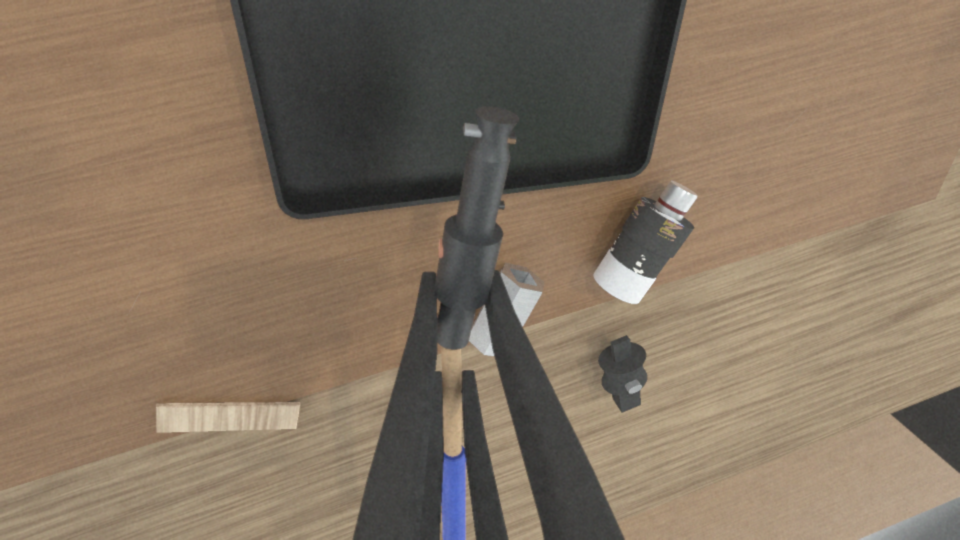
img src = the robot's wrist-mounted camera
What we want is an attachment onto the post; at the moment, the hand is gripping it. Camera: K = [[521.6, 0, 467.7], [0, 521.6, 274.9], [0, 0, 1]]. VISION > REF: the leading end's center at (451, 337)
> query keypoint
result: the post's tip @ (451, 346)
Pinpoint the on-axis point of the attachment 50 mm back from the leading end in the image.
(476, 216)
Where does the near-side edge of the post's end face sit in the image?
(451, 350)
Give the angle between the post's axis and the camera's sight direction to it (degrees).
53°
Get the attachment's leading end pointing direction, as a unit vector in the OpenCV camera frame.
[-0.16, 0.78, 0.60]
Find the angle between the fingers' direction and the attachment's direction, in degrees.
81°
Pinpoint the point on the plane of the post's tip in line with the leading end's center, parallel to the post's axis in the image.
(452, 358)
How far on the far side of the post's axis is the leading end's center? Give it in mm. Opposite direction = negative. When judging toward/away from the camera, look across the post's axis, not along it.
-7.2
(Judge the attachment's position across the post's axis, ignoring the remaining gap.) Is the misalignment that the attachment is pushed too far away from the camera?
No
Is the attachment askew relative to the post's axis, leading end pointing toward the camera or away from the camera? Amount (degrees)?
away, 9°
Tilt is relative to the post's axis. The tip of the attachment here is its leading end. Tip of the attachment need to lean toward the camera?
Yes
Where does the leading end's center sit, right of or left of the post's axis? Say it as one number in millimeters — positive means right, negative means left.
0.3
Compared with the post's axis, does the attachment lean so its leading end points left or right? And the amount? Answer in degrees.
left, 9°
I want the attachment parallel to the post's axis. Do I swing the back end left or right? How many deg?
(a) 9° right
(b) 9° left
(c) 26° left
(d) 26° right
b
